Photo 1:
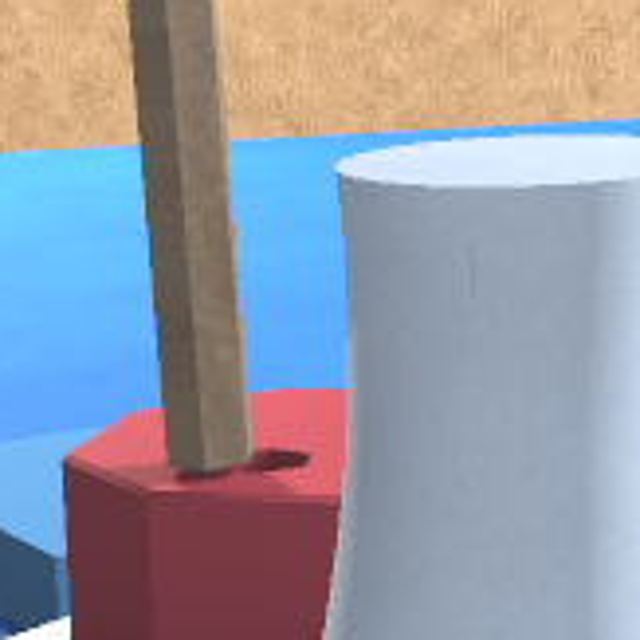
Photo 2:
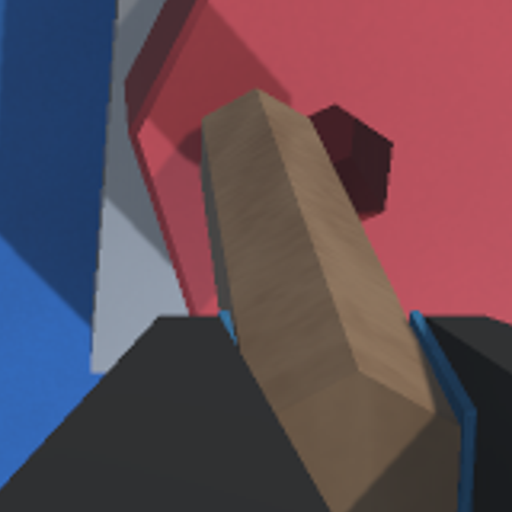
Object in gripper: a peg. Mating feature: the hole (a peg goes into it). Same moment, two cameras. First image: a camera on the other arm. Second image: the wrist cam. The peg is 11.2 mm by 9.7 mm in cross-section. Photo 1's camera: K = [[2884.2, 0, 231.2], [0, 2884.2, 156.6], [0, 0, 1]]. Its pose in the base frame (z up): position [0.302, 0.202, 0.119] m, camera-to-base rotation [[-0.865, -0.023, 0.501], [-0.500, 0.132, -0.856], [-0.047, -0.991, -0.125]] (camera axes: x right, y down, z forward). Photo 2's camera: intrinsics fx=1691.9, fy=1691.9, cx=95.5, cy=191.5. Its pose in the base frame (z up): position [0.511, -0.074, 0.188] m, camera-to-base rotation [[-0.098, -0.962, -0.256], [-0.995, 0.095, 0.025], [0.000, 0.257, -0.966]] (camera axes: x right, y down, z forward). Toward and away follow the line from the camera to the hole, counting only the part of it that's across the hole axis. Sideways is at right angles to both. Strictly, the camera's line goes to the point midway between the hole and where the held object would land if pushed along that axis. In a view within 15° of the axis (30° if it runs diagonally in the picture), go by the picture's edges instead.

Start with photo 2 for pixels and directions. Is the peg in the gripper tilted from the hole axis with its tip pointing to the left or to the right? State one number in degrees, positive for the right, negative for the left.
1
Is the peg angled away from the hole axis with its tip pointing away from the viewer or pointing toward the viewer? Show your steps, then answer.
If it were straight, the peg would be seen about 14° from end-on
It's seen about 13° from end-on
Its tail end leans 14 - 13 = 1° toward the viewer, so its tip points away from the viewer
Answer: away
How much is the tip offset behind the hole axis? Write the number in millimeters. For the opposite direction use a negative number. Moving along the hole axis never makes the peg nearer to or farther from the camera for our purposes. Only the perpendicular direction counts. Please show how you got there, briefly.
Photo 2: tip at (254, 149), hole at (327, 173)
Photo 1: tip at (210, 459), hole at (262, 460)
Let g be the gap along the axis, d the offset away from photo 2's camera, and s the offset to the right in photo 2
s ≈ -5.0 mm
In photo 2 it looks -5.0 mm out along the axis: 0.28 g + 0.96 d + 0.06 s = -5.0
In photo 1 it looks 0.5 mm out along the axis: 0.97 g - 0.04 d + 0.23 s = 0.5
Solving: g = 1.5 mm, d = -5.3 mm
Answer: -5.3
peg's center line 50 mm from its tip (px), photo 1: (175, 39)
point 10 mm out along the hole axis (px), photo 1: (258, 378)
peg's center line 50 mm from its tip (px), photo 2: (306, 321)
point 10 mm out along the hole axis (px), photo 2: (343, 202)
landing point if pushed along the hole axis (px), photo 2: (253, 145)
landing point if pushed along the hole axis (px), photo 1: (211, 470)
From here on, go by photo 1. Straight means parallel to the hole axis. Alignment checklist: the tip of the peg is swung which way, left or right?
right
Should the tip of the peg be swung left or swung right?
It should be swung left.
